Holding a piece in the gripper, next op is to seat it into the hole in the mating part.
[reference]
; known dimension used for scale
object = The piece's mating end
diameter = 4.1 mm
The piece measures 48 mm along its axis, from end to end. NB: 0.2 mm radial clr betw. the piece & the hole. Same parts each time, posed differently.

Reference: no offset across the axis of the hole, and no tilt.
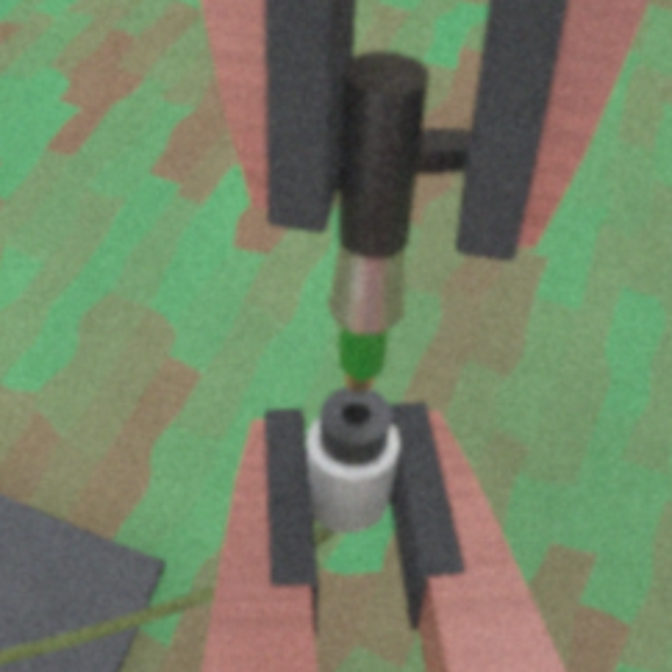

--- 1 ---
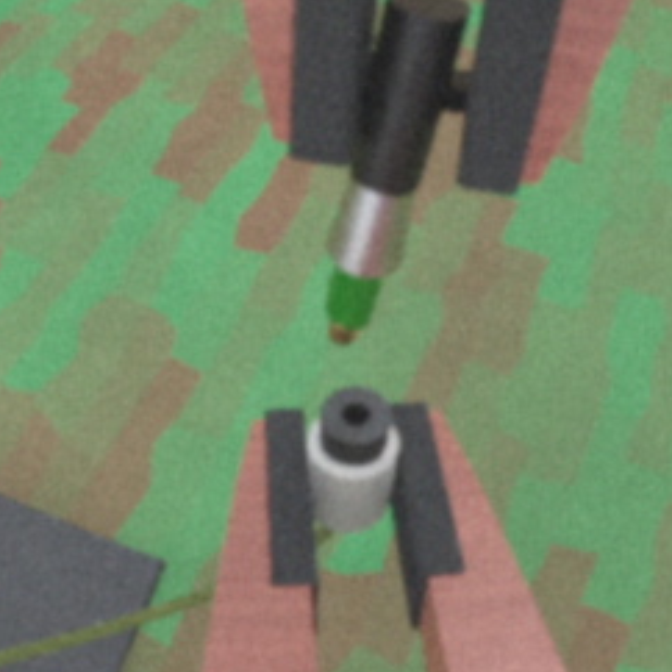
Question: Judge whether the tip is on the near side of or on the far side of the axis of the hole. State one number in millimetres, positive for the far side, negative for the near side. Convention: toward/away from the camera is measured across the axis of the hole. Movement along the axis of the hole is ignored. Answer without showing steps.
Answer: +2
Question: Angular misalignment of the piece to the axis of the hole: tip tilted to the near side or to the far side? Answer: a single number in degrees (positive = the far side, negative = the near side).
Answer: -1
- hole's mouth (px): (356, 414)

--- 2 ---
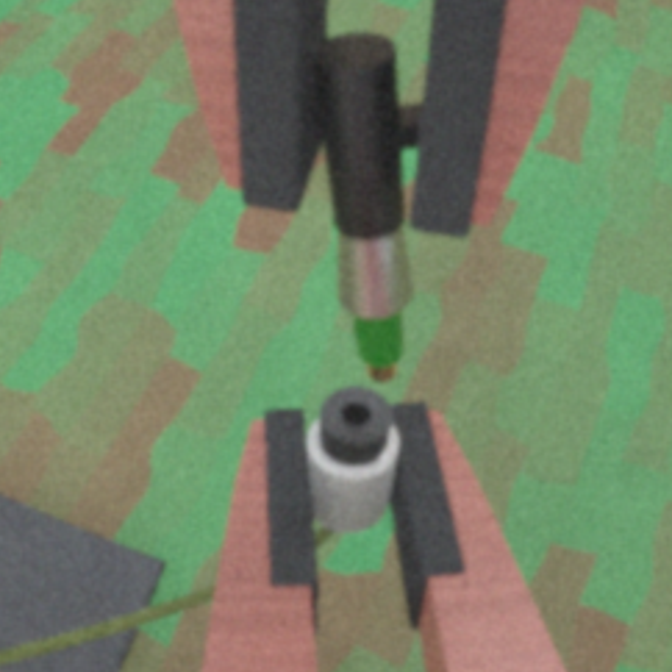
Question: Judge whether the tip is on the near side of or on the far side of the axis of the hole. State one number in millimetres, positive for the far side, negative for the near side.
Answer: +1
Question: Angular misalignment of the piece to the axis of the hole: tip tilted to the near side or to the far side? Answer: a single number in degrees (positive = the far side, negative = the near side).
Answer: -1
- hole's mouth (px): (356, 414)

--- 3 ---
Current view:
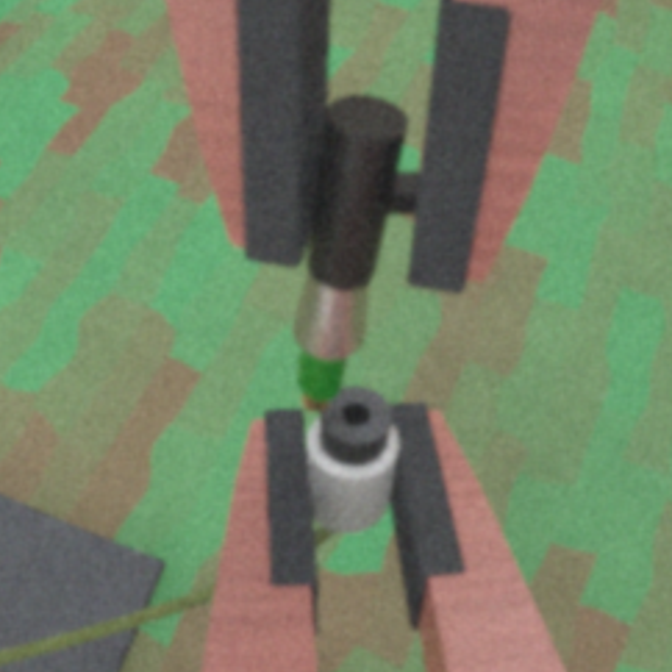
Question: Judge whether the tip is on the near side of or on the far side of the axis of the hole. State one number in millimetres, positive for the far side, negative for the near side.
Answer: 0
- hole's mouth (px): (356, 414)

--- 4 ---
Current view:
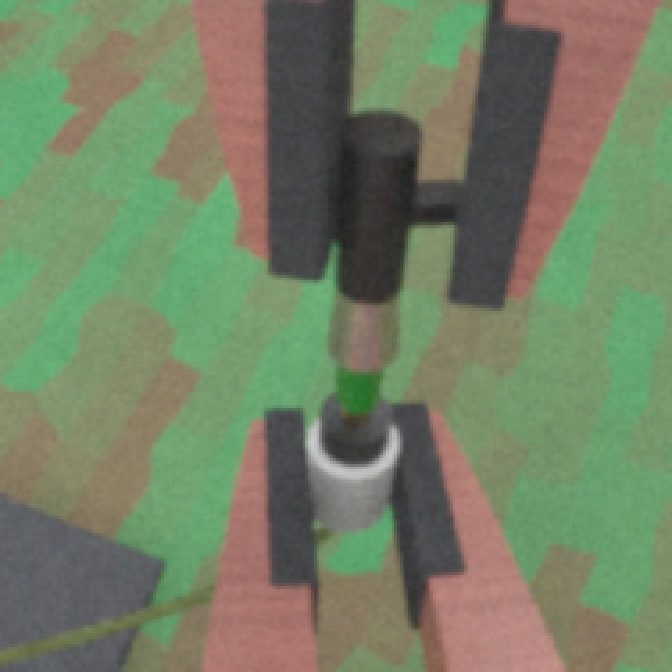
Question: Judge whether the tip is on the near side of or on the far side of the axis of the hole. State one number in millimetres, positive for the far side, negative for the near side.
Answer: 0
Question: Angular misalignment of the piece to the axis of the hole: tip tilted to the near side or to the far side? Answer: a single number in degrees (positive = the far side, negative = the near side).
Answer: 0
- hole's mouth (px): (356, 414)

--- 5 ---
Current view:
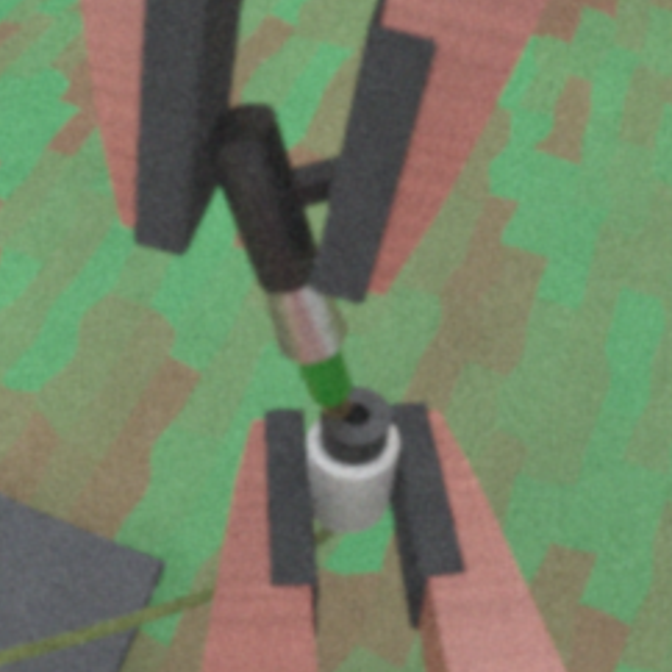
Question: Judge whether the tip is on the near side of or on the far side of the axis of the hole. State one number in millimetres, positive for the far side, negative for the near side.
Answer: 0
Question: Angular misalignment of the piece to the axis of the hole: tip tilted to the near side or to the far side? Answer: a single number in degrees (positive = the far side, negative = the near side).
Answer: -1
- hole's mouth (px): (356, 414)

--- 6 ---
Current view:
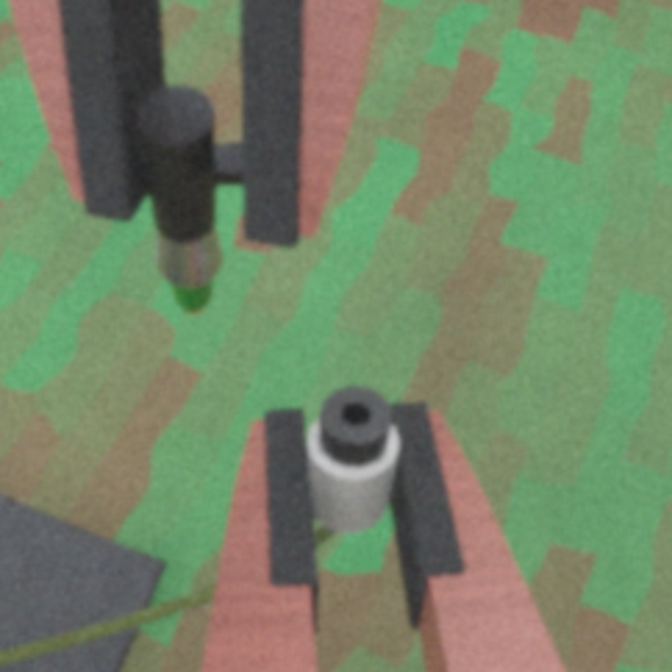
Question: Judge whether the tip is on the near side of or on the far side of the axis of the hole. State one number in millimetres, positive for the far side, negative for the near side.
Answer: +21
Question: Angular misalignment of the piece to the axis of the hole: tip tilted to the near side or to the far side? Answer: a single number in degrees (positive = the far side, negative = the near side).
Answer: +19
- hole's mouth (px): (356, 414)

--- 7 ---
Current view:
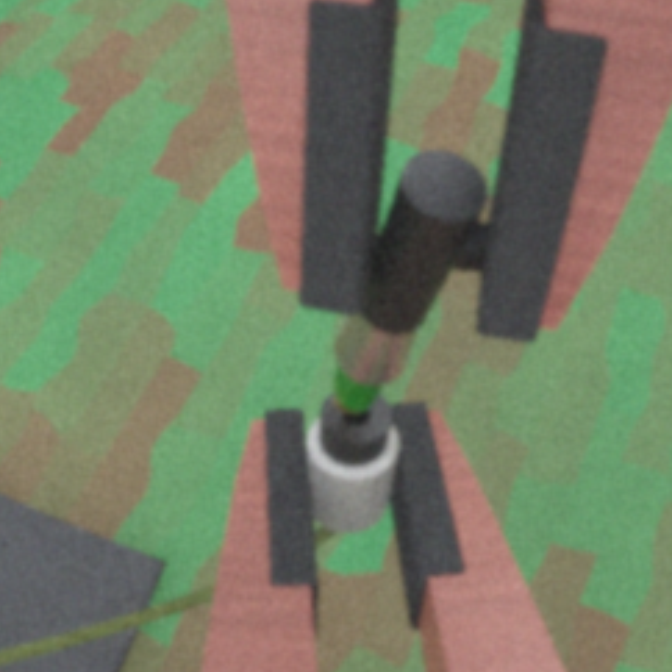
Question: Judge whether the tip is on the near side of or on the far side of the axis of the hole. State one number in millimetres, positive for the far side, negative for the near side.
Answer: 0
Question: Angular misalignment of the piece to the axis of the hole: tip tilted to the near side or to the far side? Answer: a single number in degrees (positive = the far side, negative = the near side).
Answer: +12
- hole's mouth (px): (356, 414)
